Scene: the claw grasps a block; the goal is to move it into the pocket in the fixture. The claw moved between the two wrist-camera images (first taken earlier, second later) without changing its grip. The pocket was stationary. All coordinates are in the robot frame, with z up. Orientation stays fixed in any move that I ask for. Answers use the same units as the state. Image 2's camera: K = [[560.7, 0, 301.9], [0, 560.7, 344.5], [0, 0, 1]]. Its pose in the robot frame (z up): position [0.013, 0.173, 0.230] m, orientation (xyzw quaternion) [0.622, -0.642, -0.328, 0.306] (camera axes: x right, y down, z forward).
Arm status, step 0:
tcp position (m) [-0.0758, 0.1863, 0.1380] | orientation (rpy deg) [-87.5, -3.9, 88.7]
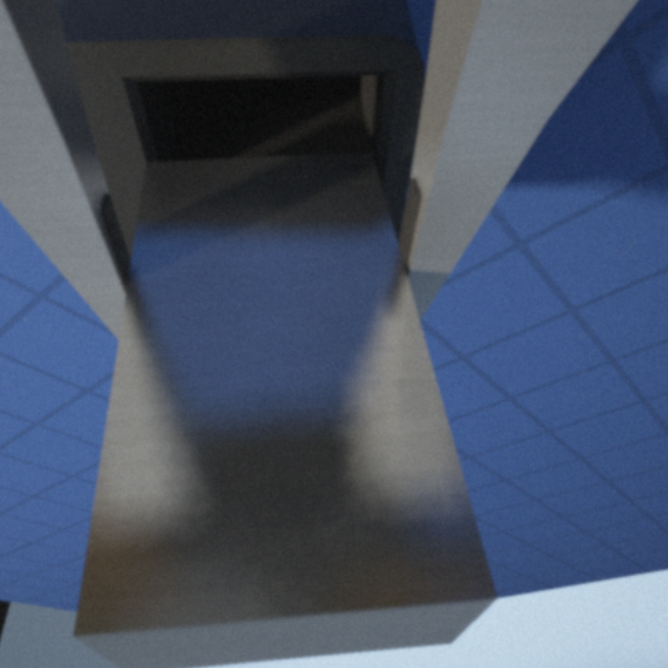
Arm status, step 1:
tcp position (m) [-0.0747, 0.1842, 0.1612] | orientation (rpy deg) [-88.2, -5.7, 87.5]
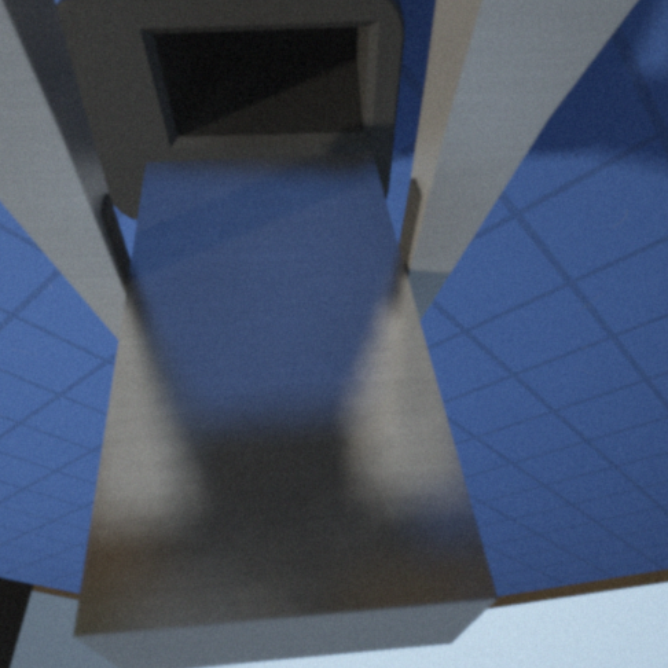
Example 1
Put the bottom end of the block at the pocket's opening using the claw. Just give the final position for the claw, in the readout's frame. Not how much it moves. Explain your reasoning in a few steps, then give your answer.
Now at [-0.0747, 0.1842, 0.1612]
Move by [0.0124, 0.0000, -0.0266]
x: -0.0747 + 0.0124 = -0.0623
y: 0.1842 + 0.0000 = 0.1842
z: 0.1612 - 0.0266 = 0.1346
Final answer: [-0.0623, 0.1842, 0.1346]

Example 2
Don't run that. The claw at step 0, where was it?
[-0.0758, 0.1863, 0.1380]
